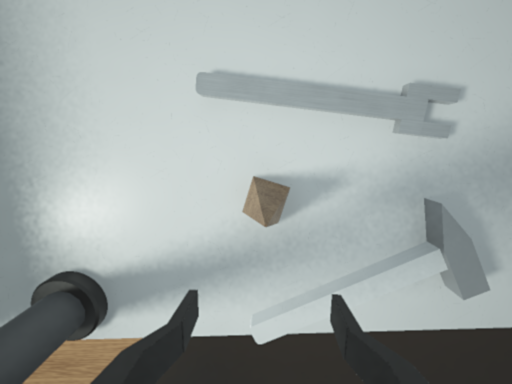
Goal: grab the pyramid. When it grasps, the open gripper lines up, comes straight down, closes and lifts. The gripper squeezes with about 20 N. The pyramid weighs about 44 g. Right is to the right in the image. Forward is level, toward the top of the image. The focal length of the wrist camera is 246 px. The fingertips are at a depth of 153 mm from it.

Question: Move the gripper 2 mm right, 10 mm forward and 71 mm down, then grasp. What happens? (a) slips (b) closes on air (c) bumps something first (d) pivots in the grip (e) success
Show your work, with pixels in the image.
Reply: Open fingertips: [222, 244] and [313, 246]
Their height above the table: 79 mm
Way in: clear.
Between the pads: nothing. They close 9 mm to the side of it.
Answer: b

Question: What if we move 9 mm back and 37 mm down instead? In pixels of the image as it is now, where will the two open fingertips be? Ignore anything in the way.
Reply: [212, 284] and [317, 287]

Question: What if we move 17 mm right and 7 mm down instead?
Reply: [227, 296] and [354, 301]
